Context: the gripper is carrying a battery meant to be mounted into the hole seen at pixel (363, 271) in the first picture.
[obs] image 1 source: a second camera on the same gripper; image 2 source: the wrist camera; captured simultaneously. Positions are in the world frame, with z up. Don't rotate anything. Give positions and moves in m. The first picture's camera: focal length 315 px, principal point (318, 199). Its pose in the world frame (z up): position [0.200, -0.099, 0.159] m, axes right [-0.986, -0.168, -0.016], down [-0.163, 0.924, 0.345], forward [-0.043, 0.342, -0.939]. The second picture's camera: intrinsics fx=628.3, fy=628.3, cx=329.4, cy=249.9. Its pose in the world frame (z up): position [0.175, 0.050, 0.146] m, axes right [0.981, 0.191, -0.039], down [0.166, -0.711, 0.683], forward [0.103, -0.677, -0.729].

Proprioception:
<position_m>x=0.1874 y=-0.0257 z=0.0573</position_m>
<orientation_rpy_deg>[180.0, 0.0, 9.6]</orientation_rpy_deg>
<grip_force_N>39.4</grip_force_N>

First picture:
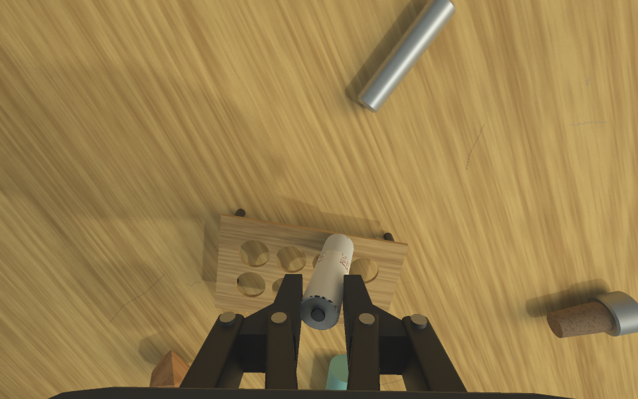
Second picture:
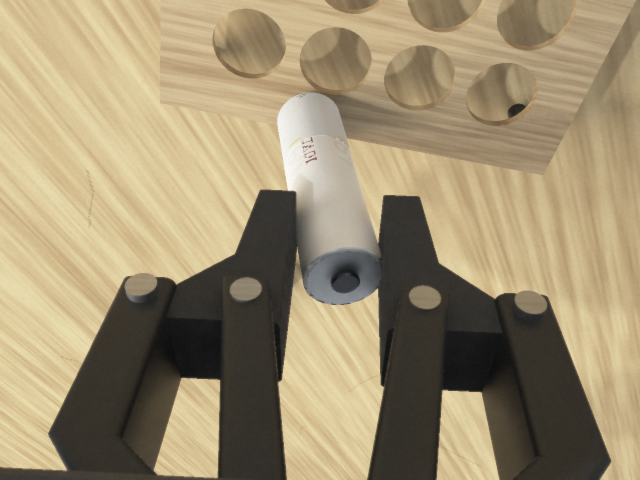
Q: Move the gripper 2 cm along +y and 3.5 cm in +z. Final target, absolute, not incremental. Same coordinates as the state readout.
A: x=0.1874 y=-0.0057 z=0.0923
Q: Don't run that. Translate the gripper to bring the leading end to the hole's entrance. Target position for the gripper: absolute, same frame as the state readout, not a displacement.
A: x=0.1720 y=-0.0123 z=0.0542
